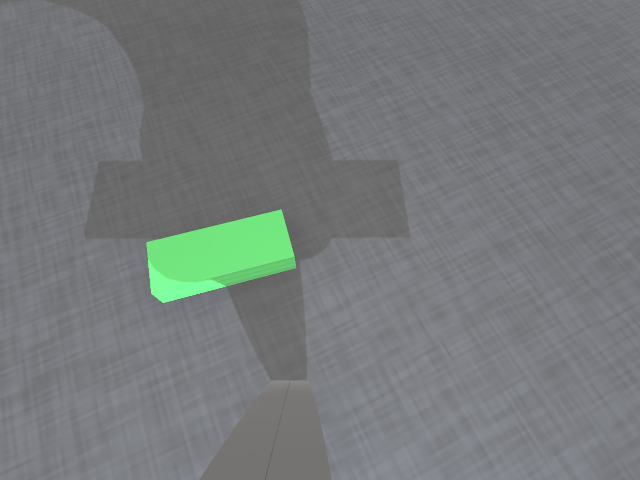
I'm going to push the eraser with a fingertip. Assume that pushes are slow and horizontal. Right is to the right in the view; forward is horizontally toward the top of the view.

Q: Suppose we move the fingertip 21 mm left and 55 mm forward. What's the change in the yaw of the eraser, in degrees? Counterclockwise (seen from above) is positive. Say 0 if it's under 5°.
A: 29
